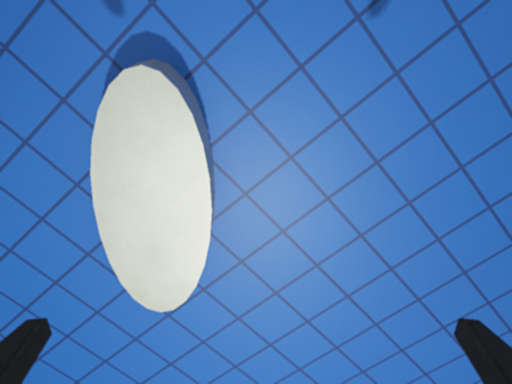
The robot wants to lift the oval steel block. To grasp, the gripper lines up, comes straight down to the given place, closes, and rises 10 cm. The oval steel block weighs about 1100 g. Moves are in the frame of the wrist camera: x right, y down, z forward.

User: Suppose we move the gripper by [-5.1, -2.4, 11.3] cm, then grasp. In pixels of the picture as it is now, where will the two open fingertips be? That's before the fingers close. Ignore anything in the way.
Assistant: [69, 207] and [253, 207]

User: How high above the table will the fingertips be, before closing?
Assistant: 0.7 cm

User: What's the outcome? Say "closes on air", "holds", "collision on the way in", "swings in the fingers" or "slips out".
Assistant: holds
